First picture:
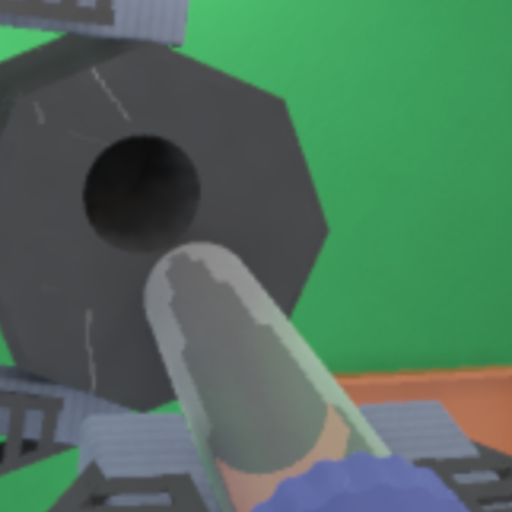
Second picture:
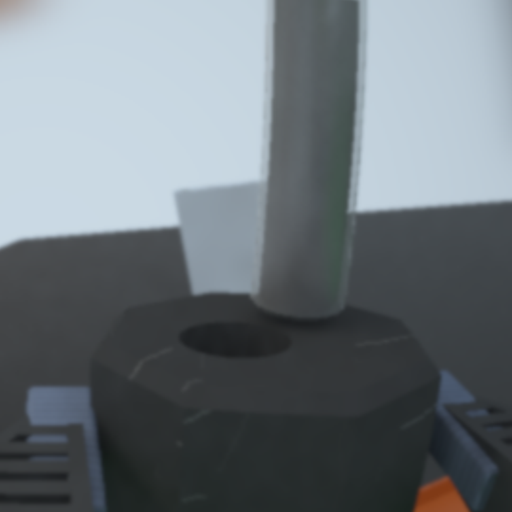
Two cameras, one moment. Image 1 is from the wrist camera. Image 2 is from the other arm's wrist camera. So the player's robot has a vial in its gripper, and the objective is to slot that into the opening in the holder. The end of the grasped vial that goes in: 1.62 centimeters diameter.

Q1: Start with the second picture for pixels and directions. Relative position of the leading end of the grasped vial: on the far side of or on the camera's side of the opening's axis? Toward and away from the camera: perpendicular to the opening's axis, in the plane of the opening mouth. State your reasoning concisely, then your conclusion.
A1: The second picture: leading end at (297, 305), opening at (235, 338)
The first picture: leading end at (197, 294), opening at (142, 194)
Let g be the gap along the axis, d the offset away from the second picture's camera, and s the offset to the right in the second picture
s ≈ 9.7 mm
In the second picture it looks 6.3 mm out along the axis: 0.95 g + 0.31 d - 0.01 s = 6.3
In the first picture it looks 16.0 mm out along the axis: 0.26 g + 0.93 d + 0.24 s = 16.0
Solving: g = 2.1 mm, d = 14.1 mm
Answer: far side
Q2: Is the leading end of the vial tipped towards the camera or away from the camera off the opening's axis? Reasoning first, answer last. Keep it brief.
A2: If it were straight, the vial would be seen about 75° from end-on
It's seen about 70° from end-on
Its back end leans 75 - 70 = 5° towards the camera, so its leading end points away from the camera
Answer: away
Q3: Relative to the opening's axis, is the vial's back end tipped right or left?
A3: right
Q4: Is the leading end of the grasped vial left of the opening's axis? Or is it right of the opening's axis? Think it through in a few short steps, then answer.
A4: Leading end at (297, 305), opening at (235, 338)
Gap along the axis ≈ 2.1 mm
Pushed straight in, it lands at (296, 317)
Its miss has a component of 58.9 px right
Scale that way ≈ 6.08 px/mm
Offset = 58.9 / 6.08 = 9.7 mm
Answer: right
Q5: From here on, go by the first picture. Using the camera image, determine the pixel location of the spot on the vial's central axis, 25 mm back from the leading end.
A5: (225, 344)
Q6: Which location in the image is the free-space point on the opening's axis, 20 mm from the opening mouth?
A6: (172, 220)
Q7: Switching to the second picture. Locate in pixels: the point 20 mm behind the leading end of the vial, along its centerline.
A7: (308, 189)
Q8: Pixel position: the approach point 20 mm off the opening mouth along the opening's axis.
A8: (241, 209)
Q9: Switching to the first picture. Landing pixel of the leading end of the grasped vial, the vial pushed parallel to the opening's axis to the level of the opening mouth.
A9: (194, 291)
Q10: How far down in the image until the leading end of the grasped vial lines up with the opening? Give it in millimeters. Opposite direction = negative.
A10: -14.7
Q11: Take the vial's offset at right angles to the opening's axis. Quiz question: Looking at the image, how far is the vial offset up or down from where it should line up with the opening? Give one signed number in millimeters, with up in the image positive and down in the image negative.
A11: -14.7 mm
